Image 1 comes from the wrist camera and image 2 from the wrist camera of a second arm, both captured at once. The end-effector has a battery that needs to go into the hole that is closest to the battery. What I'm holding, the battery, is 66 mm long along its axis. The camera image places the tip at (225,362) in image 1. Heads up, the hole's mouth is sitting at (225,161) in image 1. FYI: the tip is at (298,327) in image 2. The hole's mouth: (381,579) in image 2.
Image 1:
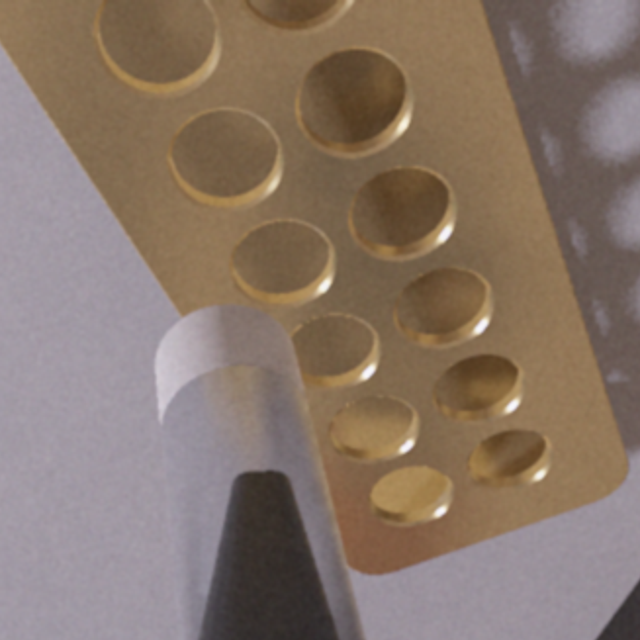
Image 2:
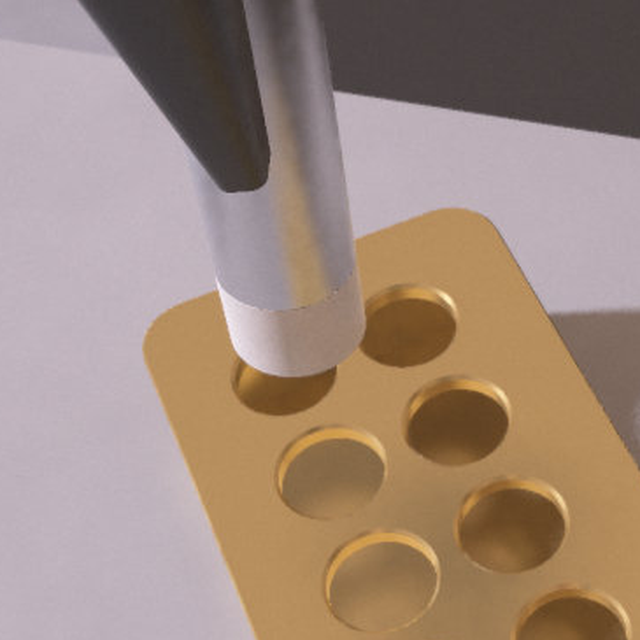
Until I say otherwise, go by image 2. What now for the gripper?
Tilt the battery's tail end 4 degrees left and 3 degrees to the near side, pivoting on its tip. Shift the battery 0.8 mm right and 7.1 mm to the near side. Then push it straight in.
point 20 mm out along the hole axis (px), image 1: (231,225)
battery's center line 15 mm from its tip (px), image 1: (237,433)
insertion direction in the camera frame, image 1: [-0.11, -0.71, 0.70]
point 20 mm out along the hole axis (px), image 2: (363,520)
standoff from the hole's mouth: 62.1 mm
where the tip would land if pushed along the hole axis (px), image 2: (366,546)
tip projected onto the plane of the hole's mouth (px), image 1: (207,128)
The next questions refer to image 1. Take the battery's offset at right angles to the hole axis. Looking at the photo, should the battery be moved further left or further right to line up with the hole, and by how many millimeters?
Further right, 2.6 mm
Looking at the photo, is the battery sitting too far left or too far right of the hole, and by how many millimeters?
Too far left, 2.6 mm
